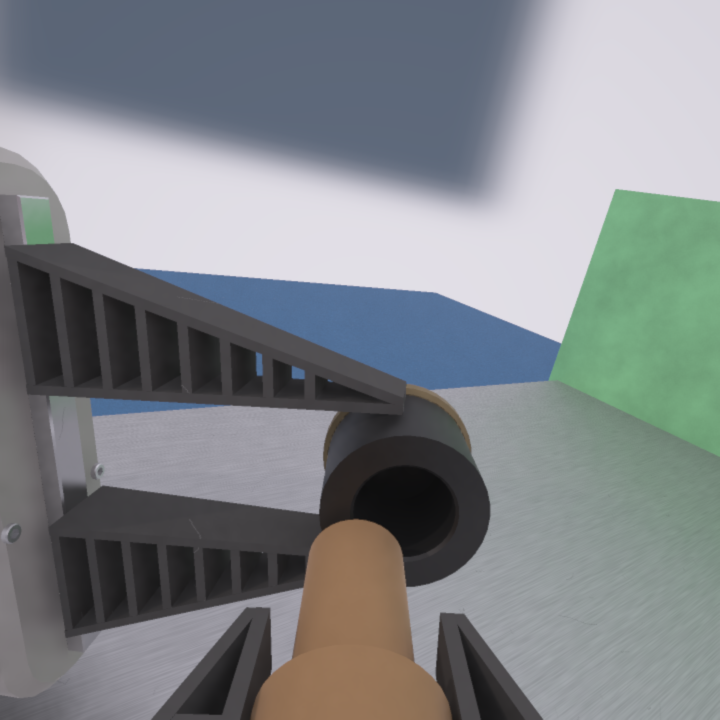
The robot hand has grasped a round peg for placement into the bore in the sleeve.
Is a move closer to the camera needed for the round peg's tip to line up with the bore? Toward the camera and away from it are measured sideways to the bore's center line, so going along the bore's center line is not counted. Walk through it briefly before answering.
Tip at (355, 555), bore at (404, 514)
Gap along the axis ≈ 0.2 mm
Pushed straight in, it lands at (355, 554)
Its miss has a component of 38.0 px farther from the camera
Scale that way ≈ 4.03 px/mm
Offset = 38.0 / 4.03 = 9.4 mm
Final answer: yes
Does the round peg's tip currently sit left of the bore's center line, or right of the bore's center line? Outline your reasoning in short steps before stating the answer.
Tip at (355, 555), bore at (404, 514)
Gap along the axis ≈ 0.2 mm
Pushed straight in, it lands at (355, 554)
Its miss has a component of 50.1 px left
Scale that way ≈ 4.6 px/mm
Offset = 50.1 / 4.6 = 10.9 mm
Final answer: left
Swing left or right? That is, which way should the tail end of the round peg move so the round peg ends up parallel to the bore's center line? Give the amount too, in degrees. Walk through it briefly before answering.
Tip at (355, 555)
30 mm back along its center line: (352, 674)
If it were straight, that would be at (351, 673)
The difference has a component of 1.0 px right
At about 6.18 px/mm, that's 1.0 / 6.18 = 0.2 mm
Its tail end leans asin(0.2 / 30) = 0° that way
Final answer: 0°
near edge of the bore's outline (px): (403, 468)
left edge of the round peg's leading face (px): (319, 556)
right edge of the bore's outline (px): (456, 513)
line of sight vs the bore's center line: 32°
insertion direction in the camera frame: [0.01, -0.26, 0.97]
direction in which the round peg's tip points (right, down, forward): [0.01, -0.26, 0.96]
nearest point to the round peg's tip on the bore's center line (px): (404, 515)
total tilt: 1°
